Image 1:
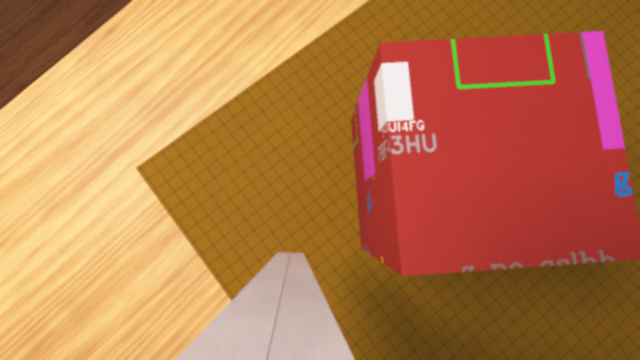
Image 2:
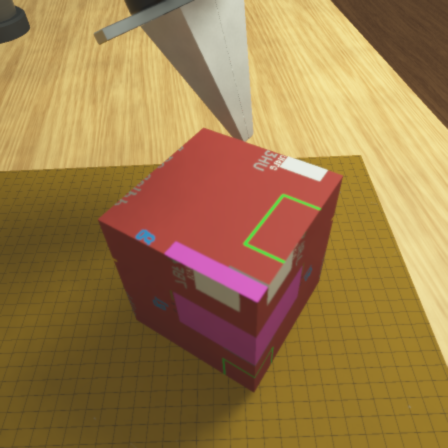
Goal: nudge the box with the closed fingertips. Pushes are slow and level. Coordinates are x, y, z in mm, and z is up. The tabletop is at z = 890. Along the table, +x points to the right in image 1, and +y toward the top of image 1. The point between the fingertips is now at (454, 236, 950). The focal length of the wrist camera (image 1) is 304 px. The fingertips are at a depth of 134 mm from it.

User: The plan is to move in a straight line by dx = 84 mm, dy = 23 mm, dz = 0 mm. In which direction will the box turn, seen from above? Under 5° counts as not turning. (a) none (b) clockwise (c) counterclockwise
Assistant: c
